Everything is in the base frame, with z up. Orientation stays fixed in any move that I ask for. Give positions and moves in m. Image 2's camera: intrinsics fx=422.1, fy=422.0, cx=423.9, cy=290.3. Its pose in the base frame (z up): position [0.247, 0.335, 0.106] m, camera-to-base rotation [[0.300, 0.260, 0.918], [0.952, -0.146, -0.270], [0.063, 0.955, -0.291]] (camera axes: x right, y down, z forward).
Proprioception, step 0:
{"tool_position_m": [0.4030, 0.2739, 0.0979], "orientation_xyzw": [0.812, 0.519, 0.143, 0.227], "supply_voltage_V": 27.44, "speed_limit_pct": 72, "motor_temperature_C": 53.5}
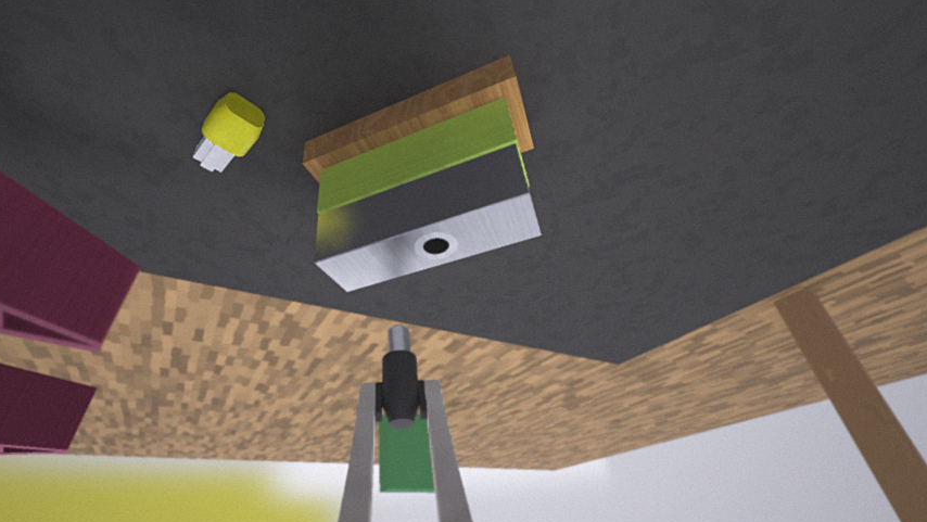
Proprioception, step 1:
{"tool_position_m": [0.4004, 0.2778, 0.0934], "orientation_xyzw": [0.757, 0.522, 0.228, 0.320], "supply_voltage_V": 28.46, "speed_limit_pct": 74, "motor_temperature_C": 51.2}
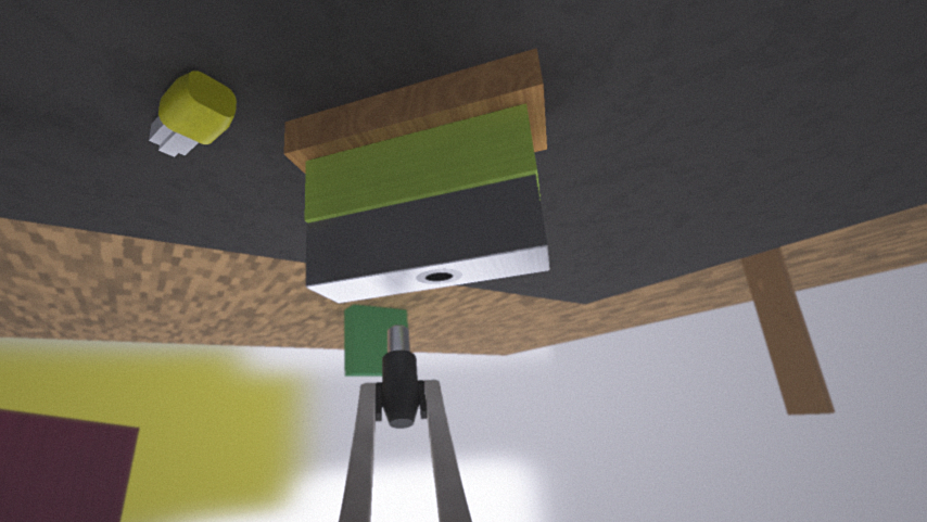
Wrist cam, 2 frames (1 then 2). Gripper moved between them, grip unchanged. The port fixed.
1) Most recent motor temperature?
51.2 C
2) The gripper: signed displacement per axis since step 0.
[-0.0026, 0.0039, -0.0045]
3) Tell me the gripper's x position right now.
0.4004
